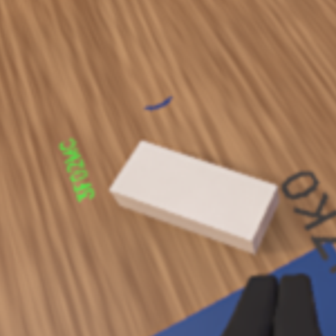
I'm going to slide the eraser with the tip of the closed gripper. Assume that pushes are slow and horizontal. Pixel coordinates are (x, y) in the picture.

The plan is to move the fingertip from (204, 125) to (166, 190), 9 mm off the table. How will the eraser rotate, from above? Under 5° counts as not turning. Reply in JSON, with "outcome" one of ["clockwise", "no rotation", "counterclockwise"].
{"outcome": "counterclockwise"}
